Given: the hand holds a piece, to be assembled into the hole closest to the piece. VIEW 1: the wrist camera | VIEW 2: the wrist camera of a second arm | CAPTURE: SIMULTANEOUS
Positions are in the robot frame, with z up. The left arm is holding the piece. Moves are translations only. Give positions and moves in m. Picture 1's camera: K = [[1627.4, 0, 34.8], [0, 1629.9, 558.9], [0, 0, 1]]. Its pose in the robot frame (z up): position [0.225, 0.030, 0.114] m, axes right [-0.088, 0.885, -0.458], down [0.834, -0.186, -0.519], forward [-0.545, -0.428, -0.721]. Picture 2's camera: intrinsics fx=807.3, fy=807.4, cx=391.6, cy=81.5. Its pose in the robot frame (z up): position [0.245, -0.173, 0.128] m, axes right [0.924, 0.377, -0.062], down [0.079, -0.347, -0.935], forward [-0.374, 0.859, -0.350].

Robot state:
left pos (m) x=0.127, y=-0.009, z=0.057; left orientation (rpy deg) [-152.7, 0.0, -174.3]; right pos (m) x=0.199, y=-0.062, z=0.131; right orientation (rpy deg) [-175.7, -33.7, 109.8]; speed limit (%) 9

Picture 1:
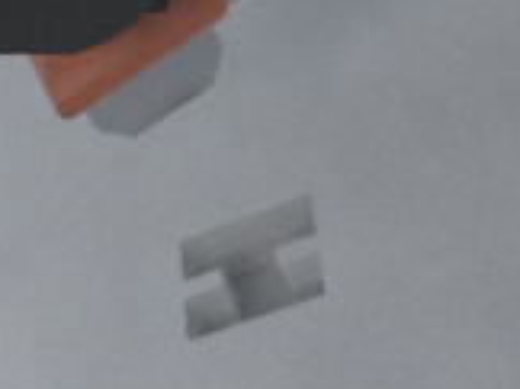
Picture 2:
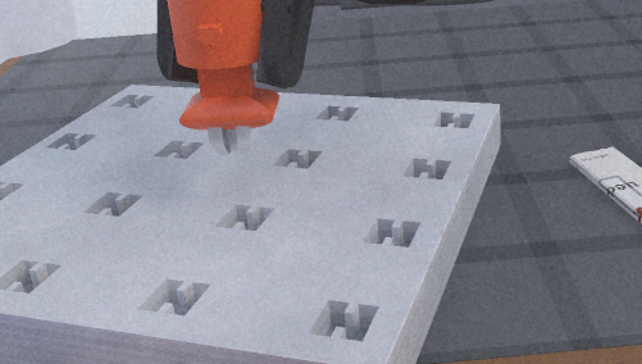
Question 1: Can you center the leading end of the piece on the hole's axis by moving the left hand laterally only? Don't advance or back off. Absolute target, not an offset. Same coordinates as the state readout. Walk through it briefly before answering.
Now at x=0.127, y=-0.009, z=0.057
Move by x=0.000, y=-0.001, z=0.000
x: 0.127 + 0.000 = 0.127
y: -0.009 - 0.001 = -0.010
z: 0.057 + 0.000 = 0.057
Final answer: x=0.127, y=-0.010, z=0.057
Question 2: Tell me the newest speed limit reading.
9%
